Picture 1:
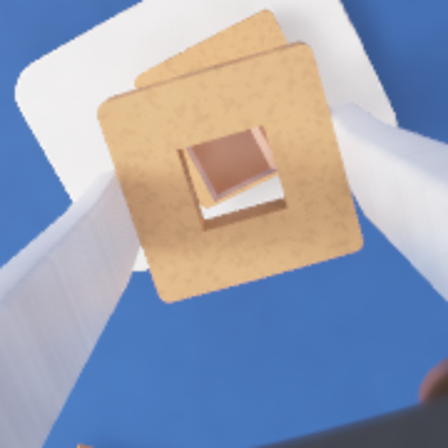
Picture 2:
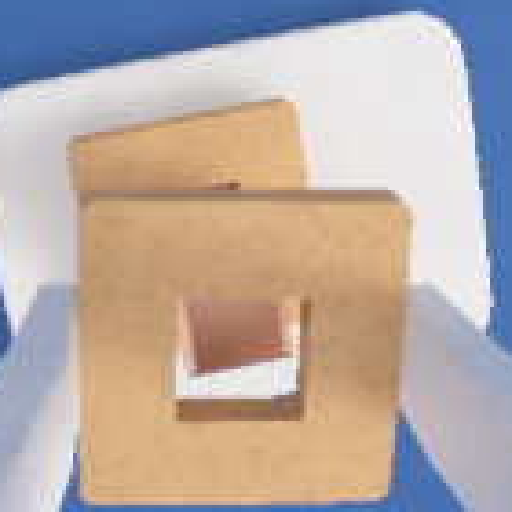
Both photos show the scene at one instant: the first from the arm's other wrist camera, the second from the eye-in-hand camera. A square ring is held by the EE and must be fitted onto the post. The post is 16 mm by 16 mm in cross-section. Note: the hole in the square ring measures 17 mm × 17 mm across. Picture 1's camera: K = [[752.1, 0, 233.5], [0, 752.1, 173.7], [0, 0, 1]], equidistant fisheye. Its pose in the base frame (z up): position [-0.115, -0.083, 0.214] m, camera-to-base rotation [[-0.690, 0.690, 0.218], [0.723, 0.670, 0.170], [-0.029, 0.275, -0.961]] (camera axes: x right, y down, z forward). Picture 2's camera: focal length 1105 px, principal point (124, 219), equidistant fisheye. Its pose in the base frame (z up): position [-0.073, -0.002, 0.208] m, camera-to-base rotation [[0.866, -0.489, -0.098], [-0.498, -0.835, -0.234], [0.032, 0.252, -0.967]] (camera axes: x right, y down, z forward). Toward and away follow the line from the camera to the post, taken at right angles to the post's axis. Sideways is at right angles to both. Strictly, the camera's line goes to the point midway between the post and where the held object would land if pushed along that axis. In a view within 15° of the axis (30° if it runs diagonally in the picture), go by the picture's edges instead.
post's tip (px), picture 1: (229, 155)
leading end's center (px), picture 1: (232, 169)
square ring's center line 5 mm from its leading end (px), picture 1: (232, 175)
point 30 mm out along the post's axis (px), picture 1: (224, 198)
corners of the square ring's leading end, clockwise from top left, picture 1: (100, 99), (306, 38), (359, 235), (165, 289)
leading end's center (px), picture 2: (236, 339)
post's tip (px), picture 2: (233, 321)
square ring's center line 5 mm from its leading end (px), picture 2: (240, 353)
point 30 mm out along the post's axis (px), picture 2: (265, 407)
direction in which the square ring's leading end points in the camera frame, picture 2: [0.00, -0.26, 0.97]
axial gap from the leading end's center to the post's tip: 9.2 mm
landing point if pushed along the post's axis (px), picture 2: (228, 317)
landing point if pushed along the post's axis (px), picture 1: (234, 157)

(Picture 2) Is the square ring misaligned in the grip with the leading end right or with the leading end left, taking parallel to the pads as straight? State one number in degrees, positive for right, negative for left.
0

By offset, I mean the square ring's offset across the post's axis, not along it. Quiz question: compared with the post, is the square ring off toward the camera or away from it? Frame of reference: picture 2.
Toward it

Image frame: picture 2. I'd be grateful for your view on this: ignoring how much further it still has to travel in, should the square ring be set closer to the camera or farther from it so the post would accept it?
farther

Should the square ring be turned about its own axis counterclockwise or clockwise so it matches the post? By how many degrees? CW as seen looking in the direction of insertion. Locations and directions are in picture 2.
counterclockwise, 11 degrees

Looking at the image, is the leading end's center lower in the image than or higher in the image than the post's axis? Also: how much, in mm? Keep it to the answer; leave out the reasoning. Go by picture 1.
lower, 0.4 mm
